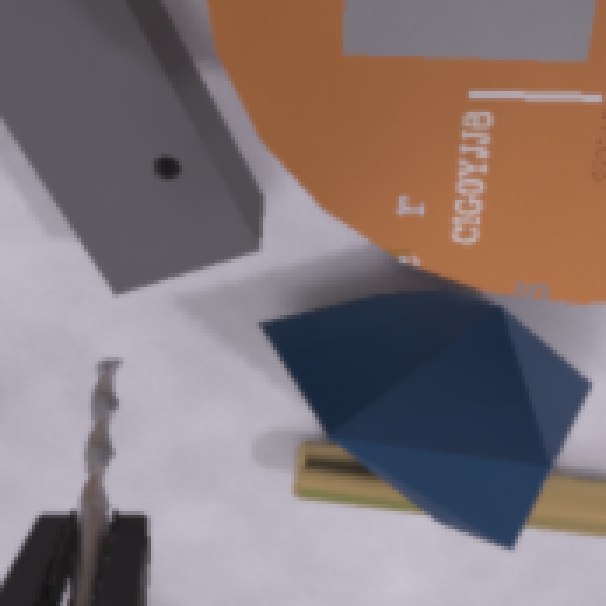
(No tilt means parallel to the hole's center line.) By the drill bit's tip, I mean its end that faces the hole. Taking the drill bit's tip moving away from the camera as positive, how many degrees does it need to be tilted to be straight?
-4°
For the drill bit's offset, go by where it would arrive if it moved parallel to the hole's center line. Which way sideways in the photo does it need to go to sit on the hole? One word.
right
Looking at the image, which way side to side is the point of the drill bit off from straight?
Left
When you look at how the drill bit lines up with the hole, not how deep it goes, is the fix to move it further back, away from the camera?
No
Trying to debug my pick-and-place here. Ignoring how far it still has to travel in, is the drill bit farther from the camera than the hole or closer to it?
Farther
